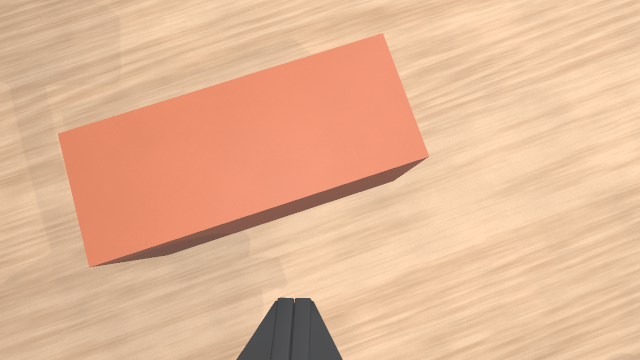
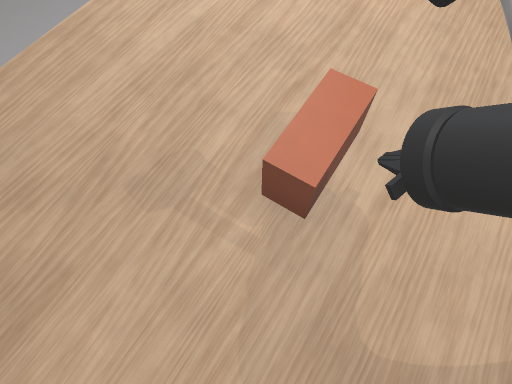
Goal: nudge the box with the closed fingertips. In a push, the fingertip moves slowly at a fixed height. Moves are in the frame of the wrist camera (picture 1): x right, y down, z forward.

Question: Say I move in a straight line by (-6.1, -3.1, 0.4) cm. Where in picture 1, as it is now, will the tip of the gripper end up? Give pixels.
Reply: (145, 223)

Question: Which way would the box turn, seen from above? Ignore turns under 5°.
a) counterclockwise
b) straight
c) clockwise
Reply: c
